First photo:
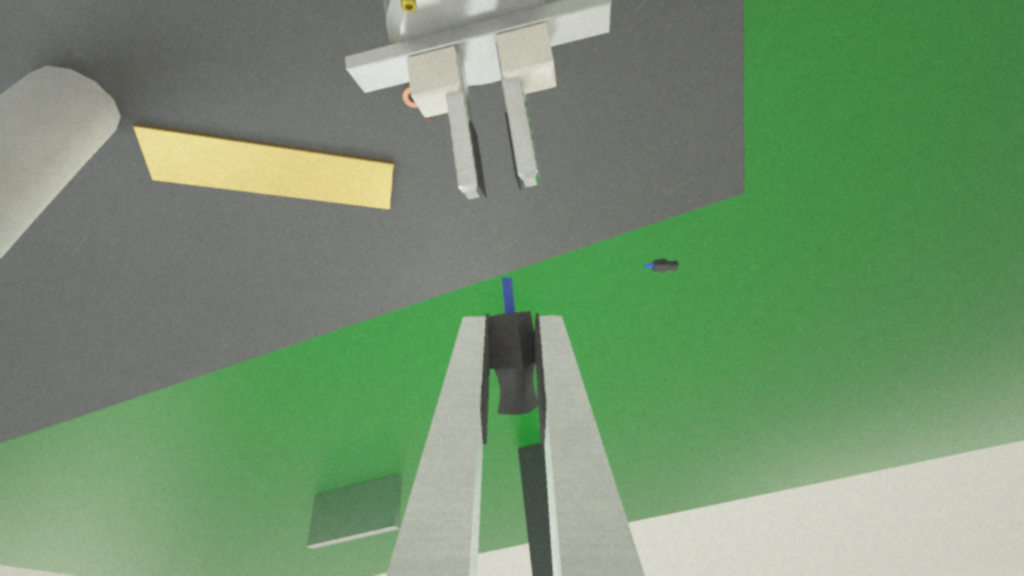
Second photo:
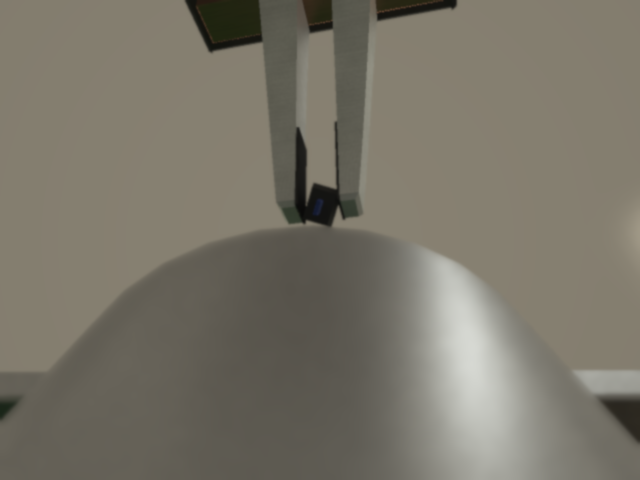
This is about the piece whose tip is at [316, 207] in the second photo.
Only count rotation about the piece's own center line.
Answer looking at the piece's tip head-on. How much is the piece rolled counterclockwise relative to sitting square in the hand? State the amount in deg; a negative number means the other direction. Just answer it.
-23
